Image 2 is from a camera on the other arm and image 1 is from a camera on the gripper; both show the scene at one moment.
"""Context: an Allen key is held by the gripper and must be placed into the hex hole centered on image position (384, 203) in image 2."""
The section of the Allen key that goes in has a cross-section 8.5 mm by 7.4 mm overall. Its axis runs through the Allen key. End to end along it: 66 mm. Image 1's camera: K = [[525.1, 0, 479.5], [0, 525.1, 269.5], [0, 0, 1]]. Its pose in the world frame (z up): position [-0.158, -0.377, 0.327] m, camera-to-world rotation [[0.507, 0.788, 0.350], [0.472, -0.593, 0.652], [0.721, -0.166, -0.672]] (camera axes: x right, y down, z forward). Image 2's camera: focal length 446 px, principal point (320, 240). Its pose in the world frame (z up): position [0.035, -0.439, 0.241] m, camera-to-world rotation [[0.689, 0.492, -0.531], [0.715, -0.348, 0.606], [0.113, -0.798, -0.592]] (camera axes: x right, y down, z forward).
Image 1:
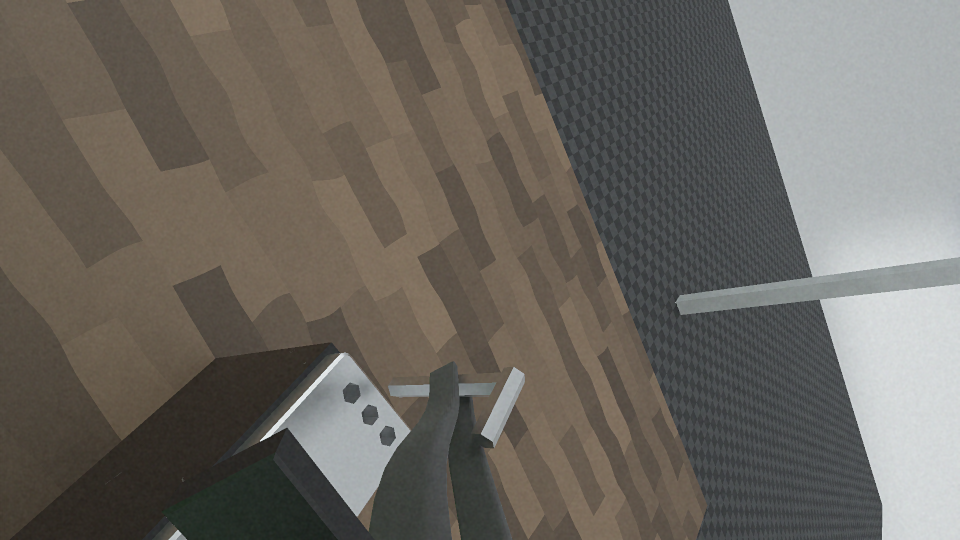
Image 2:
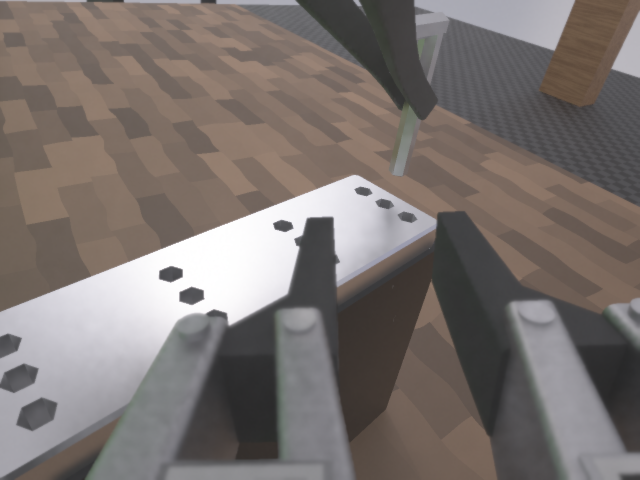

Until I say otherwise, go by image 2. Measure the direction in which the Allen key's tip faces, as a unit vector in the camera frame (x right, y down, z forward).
[-0.11, 0.80, 0.59]

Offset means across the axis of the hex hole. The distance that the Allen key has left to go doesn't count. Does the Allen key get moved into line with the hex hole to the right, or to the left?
left

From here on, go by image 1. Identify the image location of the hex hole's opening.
(370, 415)

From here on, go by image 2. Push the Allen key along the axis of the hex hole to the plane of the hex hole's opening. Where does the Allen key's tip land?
(392, 192)

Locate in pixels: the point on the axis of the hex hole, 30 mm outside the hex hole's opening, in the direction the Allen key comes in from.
(399, 141)

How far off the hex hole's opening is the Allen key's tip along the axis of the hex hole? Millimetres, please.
10.2 mm

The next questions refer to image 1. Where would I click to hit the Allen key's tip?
(395, 387)

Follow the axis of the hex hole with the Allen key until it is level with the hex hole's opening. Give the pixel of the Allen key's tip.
(380, 387)

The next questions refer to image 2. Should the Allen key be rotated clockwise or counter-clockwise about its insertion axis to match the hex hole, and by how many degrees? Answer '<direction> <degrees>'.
clockwise 5

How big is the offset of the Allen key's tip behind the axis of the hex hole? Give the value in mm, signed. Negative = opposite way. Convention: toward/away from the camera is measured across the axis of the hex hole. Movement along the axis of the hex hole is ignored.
+11.7

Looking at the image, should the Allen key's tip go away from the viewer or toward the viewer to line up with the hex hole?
toward

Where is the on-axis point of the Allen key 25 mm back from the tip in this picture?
(410, 119)

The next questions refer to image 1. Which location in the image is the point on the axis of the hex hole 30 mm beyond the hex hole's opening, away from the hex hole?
(416, 416)

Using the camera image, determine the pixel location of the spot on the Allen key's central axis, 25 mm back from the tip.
(436, 386)

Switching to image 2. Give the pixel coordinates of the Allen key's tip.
(397, 173)

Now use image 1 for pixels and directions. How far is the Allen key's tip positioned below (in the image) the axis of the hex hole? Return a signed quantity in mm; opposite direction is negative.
-11.0

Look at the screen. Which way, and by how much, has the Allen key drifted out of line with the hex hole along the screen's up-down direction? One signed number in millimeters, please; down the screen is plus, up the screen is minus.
-11.0 mm
